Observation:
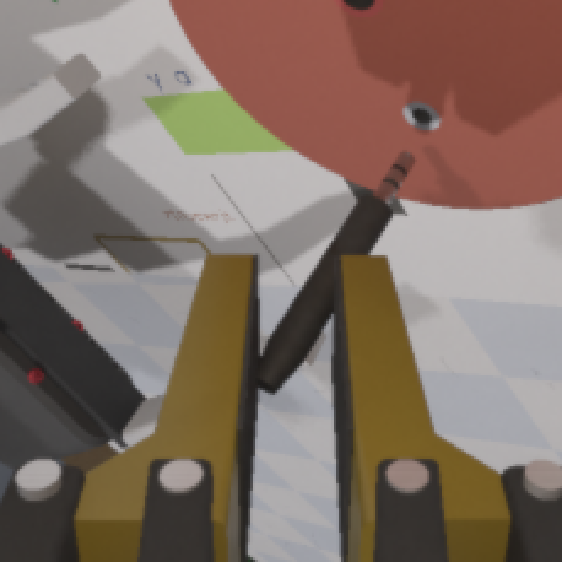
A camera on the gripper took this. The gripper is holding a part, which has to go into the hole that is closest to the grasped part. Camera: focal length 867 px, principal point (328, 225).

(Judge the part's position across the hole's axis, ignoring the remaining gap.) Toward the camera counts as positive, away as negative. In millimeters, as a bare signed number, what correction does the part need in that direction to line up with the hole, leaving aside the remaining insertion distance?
5.7

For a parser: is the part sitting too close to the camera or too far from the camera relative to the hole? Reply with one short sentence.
It is too far from the camera.

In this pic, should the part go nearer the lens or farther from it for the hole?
Nearer

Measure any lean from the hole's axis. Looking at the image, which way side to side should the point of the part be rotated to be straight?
Left

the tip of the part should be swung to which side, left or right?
left
